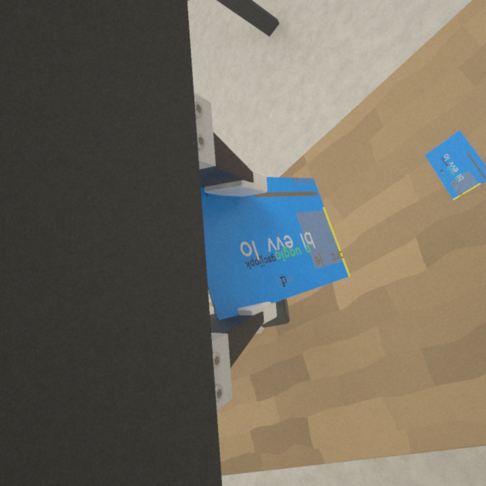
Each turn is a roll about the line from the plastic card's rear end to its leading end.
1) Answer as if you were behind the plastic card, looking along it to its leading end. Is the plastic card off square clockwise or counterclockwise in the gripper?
Counterclockwise
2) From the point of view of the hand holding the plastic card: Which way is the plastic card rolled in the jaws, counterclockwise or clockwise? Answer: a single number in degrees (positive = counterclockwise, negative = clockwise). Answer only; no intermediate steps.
16
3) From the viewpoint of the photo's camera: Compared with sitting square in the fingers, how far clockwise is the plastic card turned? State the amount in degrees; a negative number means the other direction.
-16
